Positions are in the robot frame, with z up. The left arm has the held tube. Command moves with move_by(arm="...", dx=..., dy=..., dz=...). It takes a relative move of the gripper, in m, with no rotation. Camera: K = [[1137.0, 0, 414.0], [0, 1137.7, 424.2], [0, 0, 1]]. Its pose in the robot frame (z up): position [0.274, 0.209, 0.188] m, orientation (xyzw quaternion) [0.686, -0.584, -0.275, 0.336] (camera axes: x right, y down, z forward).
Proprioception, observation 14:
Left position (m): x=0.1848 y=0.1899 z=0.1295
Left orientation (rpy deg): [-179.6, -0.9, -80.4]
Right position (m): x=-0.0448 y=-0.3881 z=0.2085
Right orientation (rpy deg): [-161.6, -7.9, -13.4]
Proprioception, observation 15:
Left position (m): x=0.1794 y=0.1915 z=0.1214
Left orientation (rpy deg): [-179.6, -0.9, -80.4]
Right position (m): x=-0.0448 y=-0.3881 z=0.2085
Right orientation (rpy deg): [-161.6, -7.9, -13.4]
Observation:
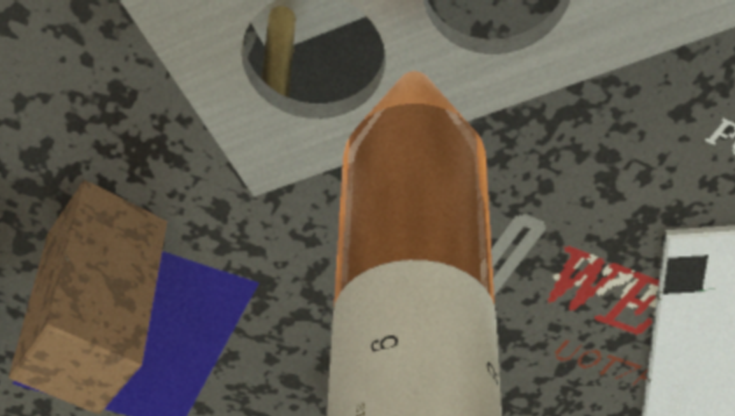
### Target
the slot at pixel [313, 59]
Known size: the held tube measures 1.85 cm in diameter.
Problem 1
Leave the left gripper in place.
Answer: move_by(arm="left", dx=0.0000, dy=0.0000, dz=0.0000)
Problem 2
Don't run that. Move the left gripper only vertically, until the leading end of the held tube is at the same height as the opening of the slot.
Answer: move_by(arm="left", dx=0.0000, dy=0.0000, dz=-0.0095)
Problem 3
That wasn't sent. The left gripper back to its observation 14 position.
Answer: move_by(arm="left", dx=0.0054, dy=-0.0016, dz=0.0081)
